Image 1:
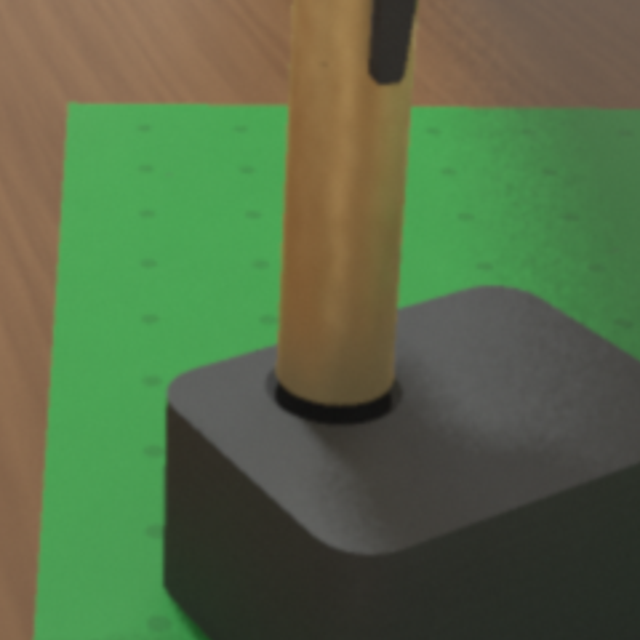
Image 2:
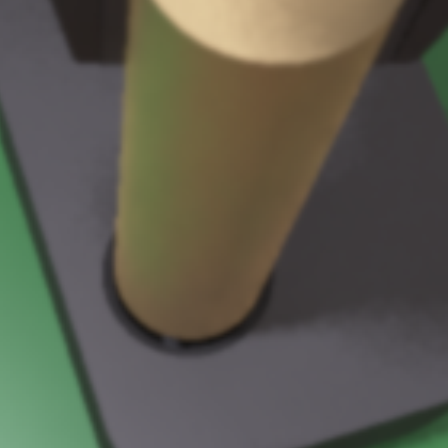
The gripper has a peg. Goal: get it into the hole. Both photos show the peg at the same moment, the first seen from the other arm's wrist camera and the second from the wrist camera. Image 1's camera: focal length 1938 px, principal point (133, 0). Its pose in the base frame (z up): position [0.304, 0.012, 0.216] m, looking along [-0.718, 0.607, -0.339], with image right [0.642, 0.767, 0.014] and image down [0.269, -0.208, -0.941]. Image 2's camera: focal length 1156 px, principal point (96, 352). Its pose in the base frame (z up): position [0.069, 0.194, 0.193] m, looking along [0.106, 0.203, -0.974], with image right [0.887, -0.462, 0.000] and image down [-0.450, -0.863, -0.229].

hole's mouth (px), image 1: (333, 388)
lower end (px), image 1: (334, 373)
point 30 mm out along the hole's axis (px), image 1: (342, 233)
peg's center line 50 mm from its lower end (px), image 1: (349, 108)
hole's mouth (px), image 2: (187, 273)
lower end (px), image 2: (189, 267)
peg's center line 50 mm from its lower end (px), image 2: (230, 108)
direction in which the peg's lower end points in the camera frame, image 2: [0.00, 0.23, 0.97]
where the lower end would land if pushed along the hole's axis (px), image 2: (187, 273)
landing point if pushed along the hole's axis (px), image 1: (333, 388)
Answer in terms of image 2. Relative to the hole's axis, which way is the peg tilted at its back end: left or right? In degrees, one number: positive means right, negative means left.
0
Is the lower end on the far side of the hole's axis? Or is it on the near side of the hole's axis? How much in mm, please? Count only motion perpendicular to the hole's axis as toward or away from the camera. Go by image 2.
0 mm
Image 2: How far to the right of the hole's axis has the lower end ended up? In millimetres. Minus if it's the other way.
0
